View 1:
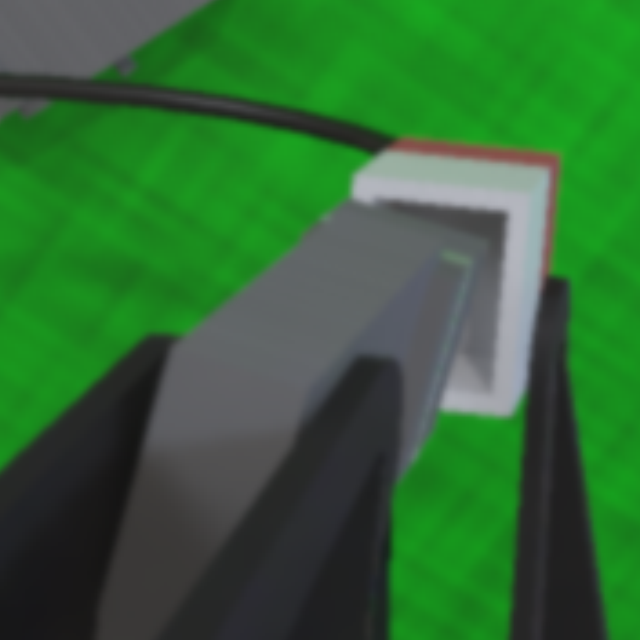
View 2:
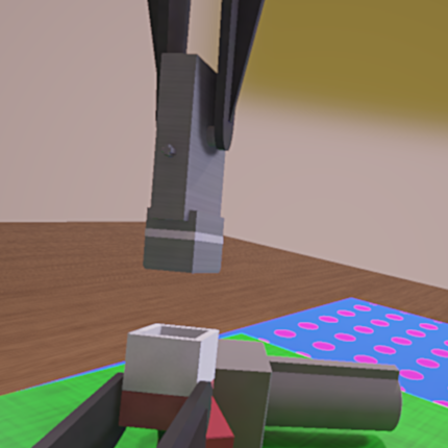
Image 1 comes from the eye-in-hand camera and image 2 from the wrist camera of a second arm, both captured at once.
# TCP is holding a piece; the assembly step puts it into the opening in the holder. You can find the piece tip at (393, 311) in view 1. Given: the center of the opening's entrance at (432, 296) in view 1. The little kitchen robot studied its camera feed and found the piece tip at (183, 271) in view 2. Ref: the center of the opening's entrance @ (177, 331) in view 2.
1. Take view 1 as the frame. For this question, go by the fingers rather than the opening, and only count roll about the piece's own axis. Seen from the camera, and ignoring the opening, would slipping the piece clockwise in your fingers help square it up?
No
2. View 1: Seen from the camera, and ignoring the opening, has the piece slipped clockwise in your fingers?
Yes
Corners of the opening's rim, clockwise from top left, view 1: (372, 196), (509, 211), (492, 395), (357, 380)
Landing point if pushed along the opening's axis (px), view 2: (177, 330)
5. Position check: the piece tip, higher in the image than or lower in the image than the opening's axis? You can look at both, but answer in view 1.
Higher
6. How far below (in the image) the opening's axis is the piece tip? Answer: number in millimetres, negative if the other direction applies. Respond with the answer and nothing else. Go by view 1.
-2.9
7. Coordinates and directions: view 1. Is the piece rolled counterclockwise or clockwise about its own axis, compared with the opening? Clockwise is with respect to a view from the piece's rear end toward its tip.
Clockwise
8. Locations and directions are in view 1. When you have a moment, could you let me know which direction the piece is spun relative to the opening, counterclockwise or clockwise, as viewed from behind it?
Clockwise
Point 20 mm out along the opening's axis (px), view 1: (390, 349)
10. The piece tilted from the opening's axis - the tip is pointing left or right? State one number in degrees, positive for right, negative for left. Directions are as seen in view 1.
1
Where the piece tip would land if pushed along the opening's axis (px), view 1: (429, 269)
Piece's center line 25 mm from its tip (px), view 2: (190, 182)
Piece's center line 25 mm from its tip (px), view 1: (321, 391)
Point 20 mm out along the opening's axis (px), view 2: (184, 260)
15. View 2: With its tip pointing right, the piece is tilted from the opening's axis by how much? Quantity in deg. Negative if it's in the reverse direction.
1
